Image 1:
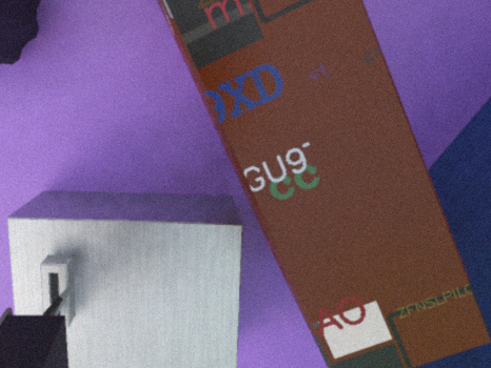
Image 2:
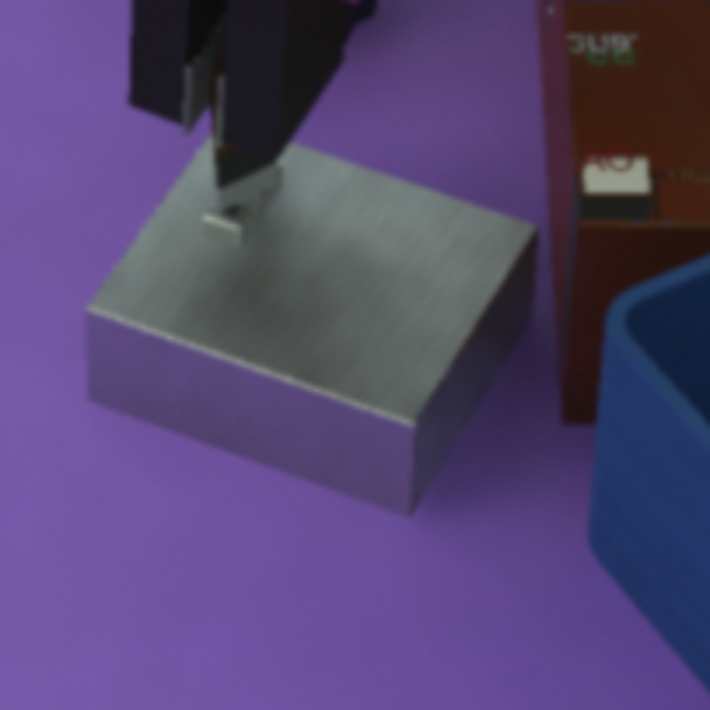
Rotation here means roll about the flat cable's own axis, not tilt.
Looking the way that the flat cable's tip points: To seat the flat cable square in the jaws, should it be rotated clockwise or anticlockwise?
Anticlockwise
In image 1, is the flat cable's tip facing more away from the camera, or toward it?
Away
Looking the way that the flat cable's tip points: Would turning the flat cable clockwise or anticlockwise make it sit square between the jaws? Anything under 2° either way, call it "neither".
Anticlockwise
